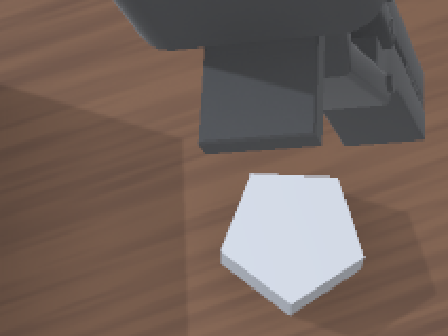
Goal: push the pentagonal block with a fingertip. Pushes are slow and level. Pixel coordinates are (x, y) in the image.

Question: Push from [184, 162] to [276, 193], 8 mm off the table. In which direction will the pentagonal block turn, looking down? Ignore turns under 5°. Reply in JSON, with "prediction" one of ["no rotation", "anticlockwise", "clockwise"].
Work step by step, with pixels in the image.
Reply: In the image, it goes mostly right.
The center of mass is at [292, 238].
The push's line passes above the center of mass.
Pushing right, above the center of mass, turns it clockwise.
Answer: {"prediction": "clockwise"}
